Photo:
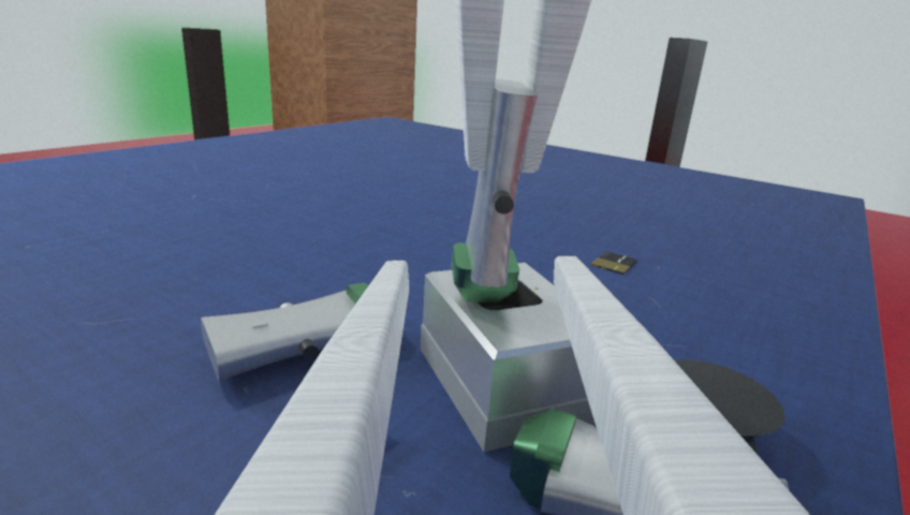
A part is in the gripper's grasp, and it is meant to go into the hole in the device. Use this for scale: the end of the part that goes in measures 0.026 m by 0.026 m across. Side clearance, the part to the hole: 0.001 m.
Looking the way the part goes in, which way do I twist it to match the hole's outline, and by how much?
Counterclockwise, 18°

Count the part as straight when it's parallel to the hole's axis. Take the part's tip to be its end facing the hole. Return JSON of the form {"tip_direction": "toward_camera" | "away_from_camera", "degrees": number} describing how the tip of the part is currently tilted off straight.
{"tip_direction": "away_from_camera", "degrees": 2}

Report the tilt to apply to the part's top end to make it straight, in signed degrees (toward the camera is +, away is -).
-2°

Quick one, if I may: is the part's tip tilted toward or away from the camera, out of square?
Away

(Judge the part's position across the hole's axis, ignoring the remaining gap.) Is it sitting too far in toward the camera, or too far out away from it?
Too far in toward the camera

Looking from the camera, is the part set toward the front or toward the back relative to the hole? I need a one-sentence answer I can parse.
It is set toward the front.

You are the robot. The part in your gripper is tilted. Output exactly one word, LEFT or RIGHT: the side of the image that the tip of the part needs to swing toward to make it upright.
RIGHT

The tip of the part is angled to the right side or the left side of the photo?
It is angled to the left side.

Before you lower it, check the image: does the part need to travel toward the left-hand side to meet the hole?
No

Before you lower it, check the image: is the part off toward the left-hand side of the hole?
Yes

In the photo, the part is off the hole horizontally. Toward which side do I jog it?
The right side
